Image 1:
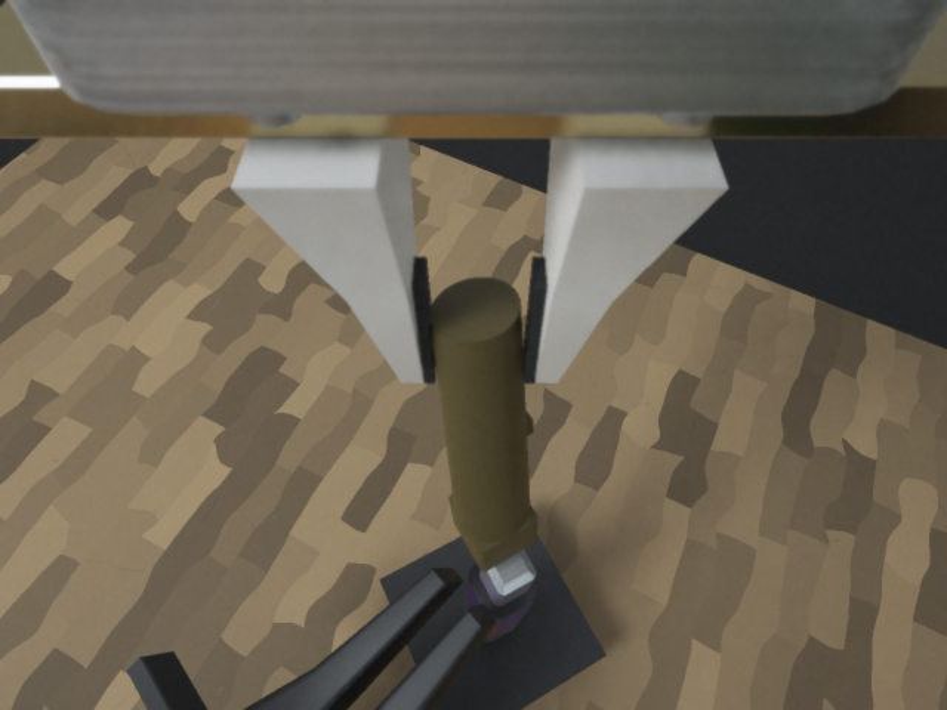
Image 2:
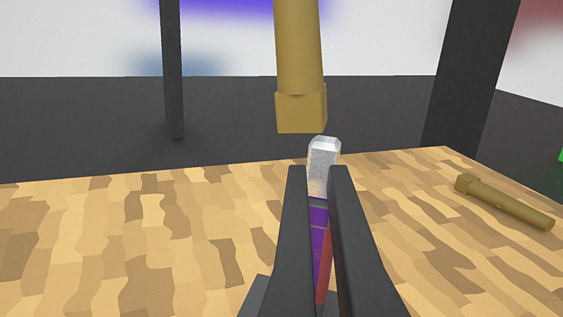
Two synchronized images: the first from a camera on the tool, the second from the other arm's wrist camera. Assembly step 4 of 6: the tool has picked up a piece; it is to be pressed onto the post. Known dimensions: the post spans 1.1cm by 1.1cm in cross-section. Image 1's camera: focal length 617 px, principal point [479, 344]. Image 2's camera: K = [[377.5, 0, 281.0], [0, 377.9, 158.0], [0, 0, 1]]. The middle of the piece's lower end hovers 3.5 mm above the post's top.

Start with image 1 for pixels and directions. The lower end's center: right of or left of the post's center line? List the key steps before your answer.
Lower end at [494, 530], post at [509, 565]
Gap along the axis ≈ 3.5 mm
Pushed straight on, it lands at [493, 533]
Its miss has a component of 15.3 px left
Scale that way ≈ 3.89 px/mm
Offset = 15.3 / 3.89 = 3.9 mm
Answer: left

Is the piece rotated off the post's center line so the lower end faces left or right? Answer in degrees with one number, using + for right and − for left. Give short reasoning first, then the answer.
Lower end at [494, 530]
50 mm back along its center line: [486, 430]
If it were straight, that would be at [510, 460]
The difference has a component of 23.5 px left
At about 5.31 px/mm, that's 23.5 / 5.31 = 4.4 mm
Its rear end leans asin(4.4 / 50) = 5° that way, so its lower end points right
Answer: +5

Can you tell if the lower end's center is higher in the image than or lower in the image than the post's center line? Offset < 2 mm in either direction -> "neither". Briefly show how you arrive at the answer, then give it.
Lower end at [494, 530], post at [509, 565]
Gap along the axis ≈ 3.5 mm
Pushed straight on, it lands at [493, 533]
Its miss has a component of 31.3 px up in the image
Scale that way ≈ 4.01 px/mm
Offset = 31.3 / 4.01 = 7.8 mm
Answer: higher

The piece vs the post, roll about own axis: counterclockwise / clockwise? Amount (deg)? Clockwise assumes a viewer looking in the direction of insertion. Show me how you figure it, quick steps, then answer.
Across its lower end, its midline runs from [467, 546] to [521, 514]
Matched to the post, that would run from [466, 545] to [522, 515]
So it's rolled about 2° counterclockwise
Answer: counterclockwise, 2°

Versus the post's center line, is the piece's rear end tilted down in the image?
no

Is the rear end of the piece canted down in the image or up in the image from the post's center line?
up

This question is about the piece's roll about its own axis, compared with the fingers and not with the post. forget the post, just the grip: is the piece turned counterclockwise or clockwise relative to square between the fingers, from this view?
counterclockwise

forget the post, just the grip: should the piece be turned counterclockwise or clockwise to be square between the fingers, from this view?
clockwise
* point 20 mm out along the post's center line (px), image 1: [516, 546]
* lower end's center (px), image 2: [303, 126]
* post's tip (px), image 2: [325, 139]
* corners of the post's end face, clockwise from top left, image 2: [317, 134], [337, 137], [334, 144], [314, 141]
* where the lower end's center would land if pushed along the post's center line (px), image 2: [302, 135]

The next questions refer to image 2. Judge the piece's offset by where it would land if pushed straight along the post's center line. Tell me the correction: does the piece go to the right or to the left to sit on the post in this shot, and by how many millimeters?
To the right, 8.6 millimeters

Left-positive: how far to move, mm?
-8.6 mm
